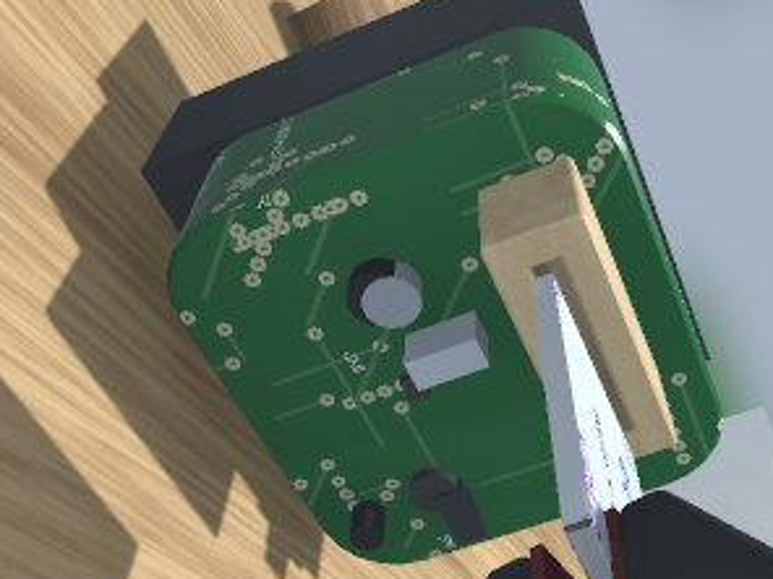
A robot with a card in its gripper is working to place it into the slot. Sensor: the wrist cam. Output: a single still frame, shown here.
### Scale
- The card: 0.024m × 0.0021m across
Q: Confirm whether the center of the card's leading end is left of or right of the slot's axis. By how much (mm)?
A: Left, 0.4 mm
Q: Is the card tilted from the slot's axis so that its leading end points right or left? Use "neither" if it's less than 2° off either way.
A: neither
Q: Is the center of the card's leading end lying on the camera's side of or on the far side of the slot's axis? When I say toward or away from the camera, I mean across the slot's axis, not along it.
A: Camera's side
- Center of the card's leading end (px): (584, 372)
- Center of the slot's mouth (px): (585, 355)
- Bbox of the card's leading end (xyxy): [530, 271, 632, 461]
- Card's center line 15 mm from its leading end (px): (604, 476)
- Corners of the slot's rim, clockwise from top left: (531, 270), (560, 259), (634, 431), (608, 440)
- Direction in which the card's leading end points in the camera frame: [-0.02, -0.52, 0.85]
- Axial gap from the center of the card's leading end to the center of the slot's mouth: 11.3 mm
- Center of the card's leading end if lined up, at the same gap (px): (598, 420)
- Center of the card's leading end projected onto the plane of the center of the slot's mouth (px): (572, 308)
